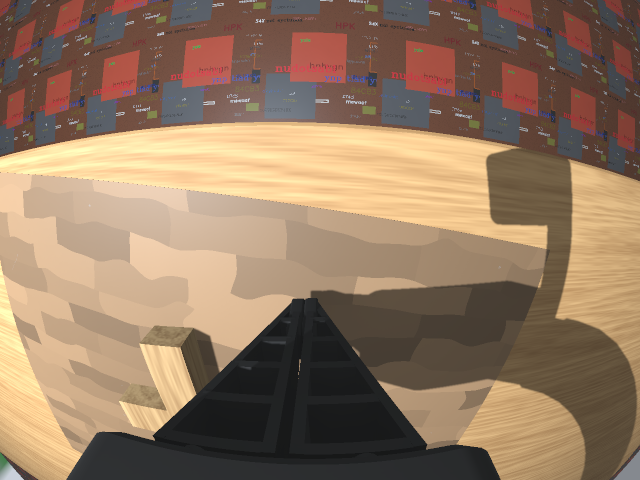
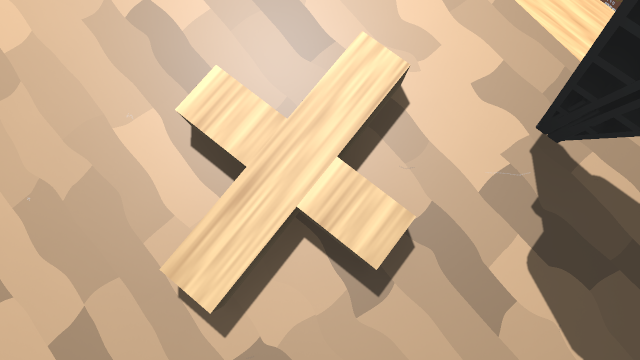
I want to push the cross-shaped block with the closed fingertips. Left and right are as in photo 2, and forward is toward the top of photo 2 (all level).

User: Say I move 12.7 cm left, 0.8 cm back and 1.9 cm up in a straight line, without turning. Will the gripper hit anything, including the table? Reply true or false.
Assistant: false
